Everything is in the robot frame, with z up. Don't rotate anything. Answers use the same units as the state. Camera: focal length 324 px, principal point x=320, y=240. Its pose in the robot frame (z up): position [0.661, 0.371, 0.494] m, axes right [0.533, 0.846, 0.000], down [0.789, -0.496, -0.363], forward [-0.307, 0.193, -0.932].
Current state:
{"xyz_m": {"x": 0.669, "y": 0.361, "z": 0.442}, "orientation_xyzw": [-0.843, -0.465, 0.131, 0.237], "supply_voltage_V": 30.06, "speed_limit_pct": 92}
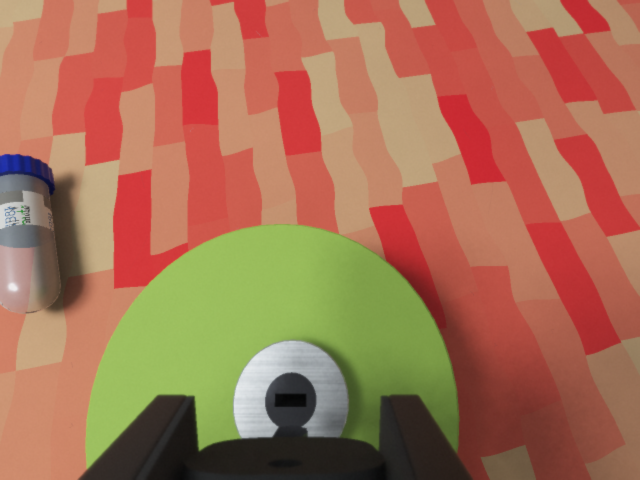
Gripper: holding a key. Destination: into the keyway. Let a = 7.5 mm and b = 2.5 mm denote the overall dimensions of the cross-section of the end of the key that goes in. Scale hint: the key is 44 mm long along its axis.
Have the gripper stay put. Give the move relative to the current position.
{"x": 0.000, "y": 0.000, "z": 0.000}
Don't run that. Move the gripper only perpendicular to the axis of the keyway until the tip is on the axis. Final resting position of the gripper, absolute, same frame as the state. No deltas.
{"x": 0.663, "y": 0.362, "z": 0.442}
